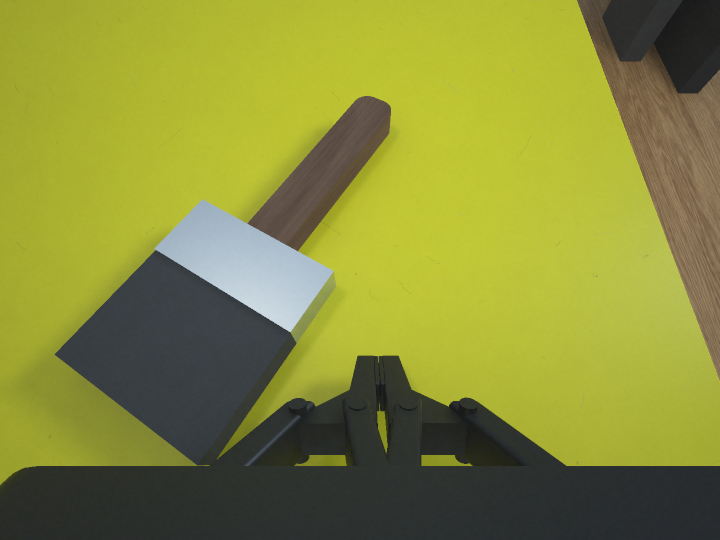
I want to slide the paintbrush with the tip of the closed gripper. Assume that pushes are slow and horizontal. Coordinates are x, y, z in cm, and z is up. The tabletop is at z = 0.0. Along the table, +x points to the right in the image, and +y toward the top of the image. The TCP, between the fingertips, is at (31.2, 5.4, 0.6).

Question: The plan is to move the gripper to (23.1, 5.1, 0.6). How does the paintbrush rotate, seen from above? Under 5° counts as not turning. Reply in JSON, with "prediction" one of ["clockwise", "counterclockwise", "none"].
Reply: {"prediction": "clockwise"}
